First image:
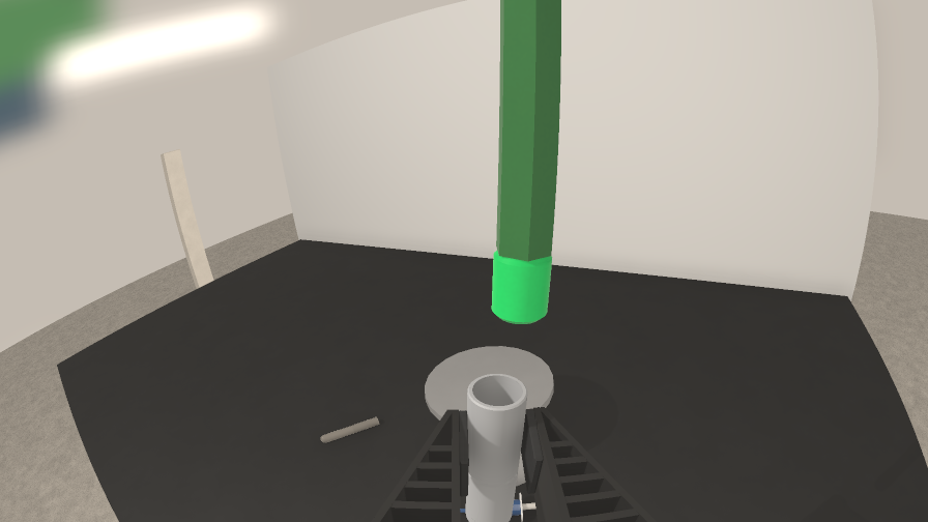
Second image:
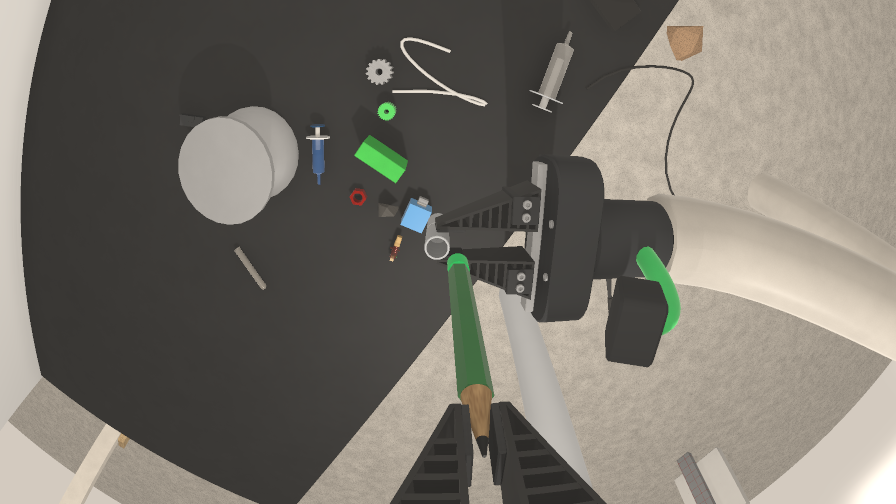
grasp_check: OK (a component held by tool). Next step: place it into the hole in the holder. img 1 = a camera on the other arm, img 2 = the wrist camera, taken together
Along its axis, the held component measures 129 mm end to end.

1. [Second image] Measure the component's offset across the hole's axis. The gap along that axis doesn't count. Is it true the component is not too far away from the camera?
Yes

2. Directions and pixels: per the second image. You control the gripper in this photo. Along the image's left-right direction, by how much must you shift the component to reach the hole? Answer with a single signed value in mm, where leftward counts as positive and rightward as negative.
+11 mm
